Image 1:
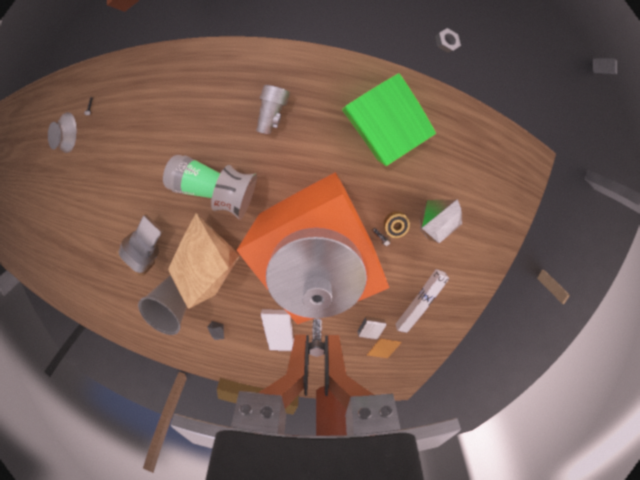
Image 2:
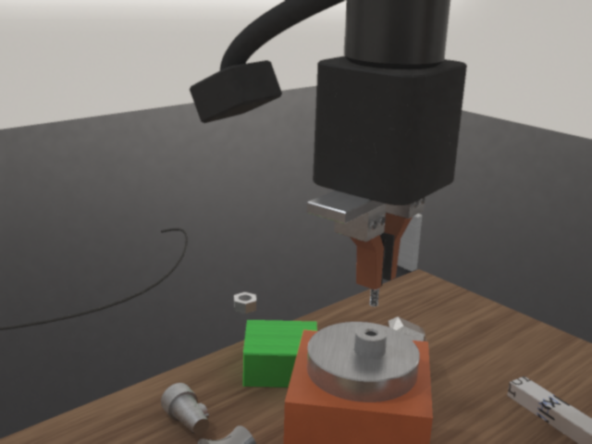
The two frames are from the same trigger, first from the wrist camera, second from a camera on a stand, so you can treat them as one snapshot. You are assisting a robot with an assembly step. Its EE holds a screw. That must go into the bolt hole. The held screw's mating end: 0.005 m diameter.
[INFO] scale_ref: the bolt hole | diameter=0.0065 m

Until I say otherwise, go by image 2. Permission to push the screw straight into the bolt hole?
Yes. It's lined up and straight, so guide it straight in.
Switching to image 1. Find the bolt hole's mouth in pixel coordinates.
x=317, y=300
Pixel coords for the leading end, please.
x=317, y=321
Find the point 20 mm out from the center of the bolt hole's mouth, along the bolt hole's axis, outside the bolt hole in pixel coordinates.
x=316, y=323
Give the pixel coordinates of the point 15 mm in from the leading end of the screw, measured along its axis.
x=316, y=341
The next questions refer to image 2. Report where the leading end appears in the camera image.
x=373, y=304
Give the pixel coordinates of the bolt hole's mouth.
x=371, y=332
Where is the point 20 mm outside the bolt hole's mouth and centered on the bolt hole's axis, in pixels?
x=373, y=301
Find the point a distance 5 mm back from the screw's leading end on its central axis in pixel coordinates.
x=374, y=297
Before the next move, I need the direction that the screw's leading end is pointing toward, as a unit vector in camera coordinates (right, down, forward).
[-0.03, 0.93, 0.36]
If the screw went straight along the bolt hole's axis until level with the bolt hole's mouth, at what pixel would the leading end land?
x=371, y=332
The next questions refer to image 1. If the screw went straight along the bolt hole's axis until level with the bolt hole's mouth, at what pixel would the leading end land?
x=317, y=300
